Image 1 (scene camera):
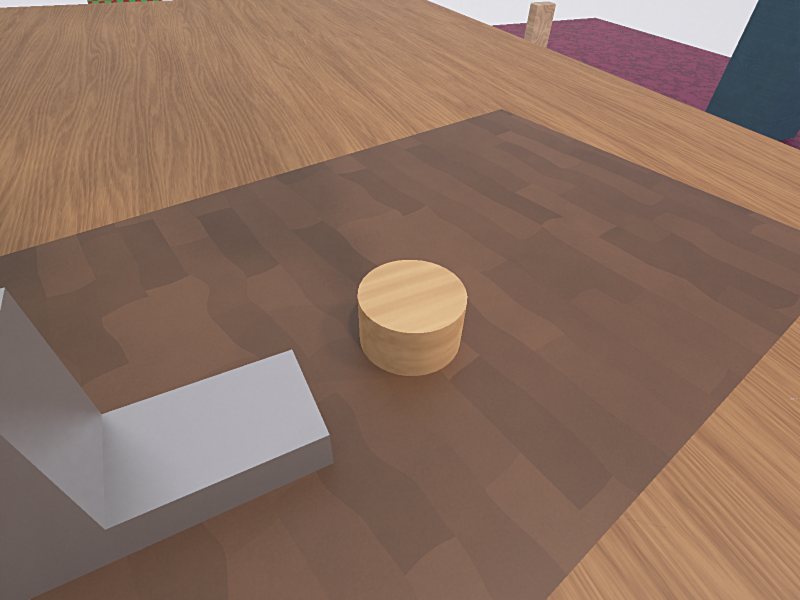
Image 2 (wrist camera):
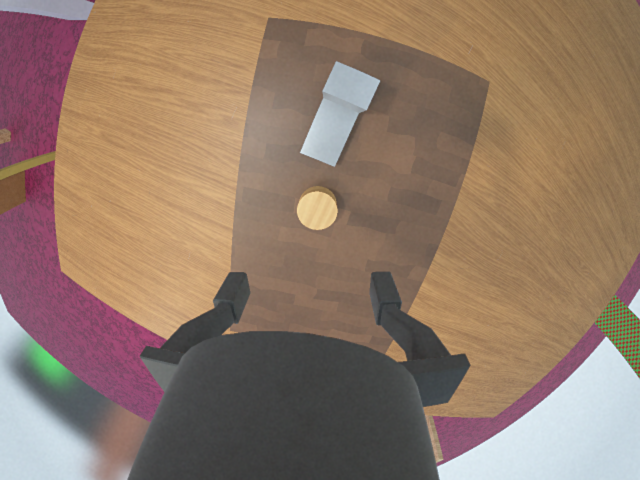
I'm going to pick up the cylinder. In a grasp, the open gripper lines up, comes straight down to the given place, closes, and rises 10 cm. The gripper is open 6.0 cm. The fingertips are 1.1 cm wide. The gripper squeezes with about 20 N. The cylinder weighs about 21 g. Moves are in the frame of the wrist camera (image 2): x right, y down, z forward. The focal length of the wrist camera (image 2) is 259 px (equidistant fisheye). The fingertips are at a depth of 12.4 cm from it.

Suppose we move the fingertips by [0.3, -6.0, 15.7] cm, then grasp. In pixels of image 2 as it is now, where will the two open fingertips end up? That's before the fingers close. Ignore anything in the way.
[290, 205] and [345, 204]

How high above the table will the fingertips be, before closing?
1.3 cm

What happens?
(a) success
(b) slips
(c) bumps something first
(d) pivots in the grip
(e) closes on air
a
